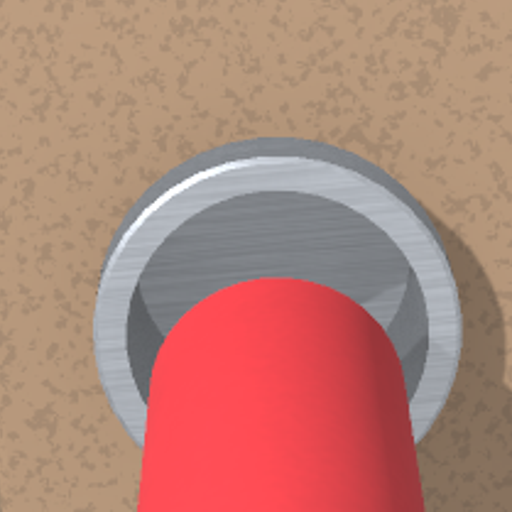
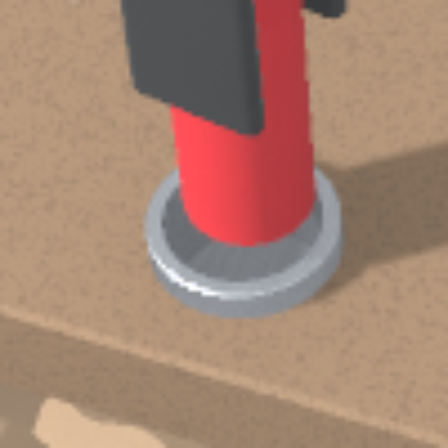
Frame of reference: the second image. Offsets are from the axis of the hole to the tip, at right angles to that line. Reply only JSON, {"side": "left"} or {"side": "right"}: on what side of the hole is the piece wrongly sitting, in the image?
{"side": "right"}
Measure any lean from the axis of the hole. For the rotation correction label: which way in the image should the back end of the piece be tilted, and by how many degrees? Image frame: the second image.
Left, 2°
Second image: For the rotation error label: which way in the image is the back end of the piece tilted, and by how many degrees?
Right, 2°
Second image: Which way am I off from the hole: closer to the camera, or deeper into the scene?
Closer to the camera.
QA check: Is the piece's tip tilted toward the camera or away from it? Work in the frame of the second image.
The tip is tilted 2° away from the camera.
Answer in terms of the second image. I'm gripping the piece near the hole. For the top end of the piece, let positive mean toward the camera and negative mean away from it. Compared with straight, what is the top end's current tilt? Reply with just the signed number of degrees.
2
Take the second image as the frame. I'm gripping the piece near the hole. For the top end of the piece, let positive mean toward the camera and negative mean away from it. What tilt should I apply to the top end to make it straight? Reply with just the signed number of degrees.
-2
